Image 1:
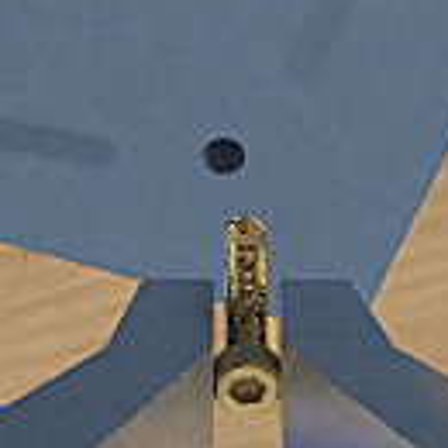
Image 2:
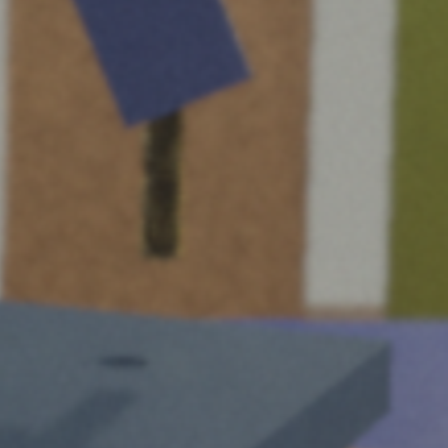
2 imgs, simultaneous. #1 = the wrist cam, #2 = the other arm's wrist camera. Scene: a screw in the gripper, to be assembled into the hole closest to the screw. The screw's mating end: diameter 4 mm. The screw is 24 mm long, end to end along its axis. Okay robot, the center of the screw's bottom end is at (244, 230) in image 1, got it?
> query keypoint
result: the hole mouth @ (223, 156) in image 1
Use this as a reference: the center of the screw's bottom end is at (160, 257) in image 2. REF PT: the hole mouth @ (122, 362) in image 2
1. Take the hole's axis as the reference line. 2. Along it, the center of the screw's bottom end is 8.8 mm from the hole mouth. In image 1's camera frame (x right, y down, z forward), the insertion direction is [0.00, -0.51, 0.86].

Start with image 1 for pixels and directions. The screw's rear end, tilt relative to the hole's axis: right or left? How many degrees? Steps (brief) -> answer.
Tip at (244, 230)
20 mm back along its center line: (246, 363)
If it were straight, that would be at (246, 363)
The difference has a component of 0.0 px right
At about 11.17 px/mm, that's 0.0 / 11.17 = 0.0 mm
Its rear end leans asin(0.0 / 20) = 0° that way
=> 0°

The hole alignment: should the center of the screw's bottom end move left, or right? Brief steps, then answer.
Tip at (244, 230), hole at (223, 156)
Gap along the axis ≈ 8.8 mm
Pushed straight in, it lands at (243, 180)
Its miss has a component of 19.2 px right
Scale that way ≈ 9.62 px/mm
Offset = 19.2 / 9.62 = 2.0 mm
=> Left

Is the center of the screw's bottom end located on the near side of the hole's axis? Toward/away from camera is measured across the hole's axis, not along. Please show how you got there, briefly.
Image 1: tip at (244, 230), hole at (223, 156)
Image 2: tip at (160, 257), hole at (122, 362)
Let g be the gap along the axis, d the offset away from image 1's camera, and s the offset to the right in image 1
s ≈ 2.0 mm
In image 1 it looks 7.4 mm out along the axis: 0.56 g + 0.83 d - 0.01 s = 7.4
In image 2 it looks 9.0 mm out along the axis: 0.98 g + 0.2 s = 9.0
Solving: g = 8.8 mm, d = 3.0 mm
=> No

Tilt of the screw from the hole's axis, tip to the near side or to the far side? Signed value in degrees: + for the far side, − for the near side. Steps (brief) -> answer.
Tip at (244, 230)
20 mm back along its center line: (246, 363)
If it were straight, that would be at (246, 363)
The difference has a component of 0.0 px to the far side
At about 8.58 px/mm, that's 0.0 / 8.58 = 0.0 mm
Its rear end leans asin(0.0 / 20) = 0° that way
=> 0

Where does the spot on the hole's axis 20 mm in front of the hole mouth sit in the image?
(224, 276)

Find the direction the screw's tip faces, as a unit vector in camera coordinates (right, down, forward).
[0.00, -0.51, 0.86]

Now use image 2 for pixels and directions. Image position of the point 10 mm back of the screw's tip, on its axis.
(163, 140)

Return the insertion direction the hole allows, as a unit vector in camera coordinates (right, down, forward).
[-0.02, 1.00, 0.06]

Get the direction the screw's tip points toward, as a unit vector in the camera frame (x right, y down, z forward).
[-0.02, 1.00, 0.06]

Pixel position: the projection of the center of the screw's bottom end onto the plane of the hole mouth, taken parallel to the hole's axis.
(157, 358)
